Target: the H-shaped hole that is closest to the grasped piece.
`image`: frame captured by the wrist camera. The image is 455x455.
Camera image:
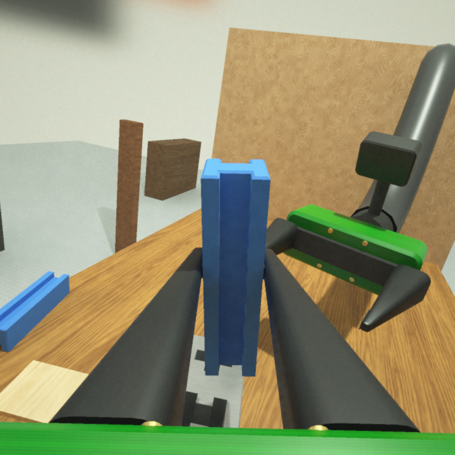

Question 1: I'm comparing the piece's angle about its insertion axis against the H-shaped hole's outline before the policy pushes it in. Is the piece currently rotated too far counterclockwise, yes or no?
Yes.

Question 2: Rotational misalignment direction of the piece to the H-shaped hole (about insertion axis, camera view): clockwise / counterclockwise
counterclockwise

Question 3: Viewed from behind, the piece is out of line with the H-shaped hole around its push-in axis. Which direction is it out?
Counterclockwise

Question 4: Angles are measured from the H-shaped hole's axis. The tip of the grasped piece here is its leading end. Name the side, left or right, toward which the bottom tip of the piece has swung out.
right

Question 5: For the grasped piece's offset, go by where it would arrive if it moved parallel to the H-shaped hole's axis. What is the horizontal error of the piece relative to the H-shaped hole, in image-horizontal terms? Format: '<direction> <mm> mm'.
right 11 mm

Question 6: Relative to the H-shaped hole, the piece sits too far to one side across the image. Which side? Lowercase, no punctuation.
right

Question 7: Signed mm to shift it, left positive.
11 mm

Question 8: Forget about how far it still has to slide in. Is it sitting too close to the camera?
No

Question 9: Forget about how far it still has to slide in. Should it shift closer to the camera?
Yes

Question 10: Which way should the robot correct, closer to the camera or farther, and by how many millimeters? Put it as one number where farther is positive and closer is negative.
-2 mm

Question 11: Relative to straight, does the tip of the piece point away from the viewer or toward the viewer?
away

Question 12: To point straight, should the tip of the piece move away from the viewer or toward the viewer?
toward

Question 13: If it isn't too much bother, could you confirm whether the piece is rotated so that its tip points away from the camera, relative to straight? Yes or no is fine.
Yes
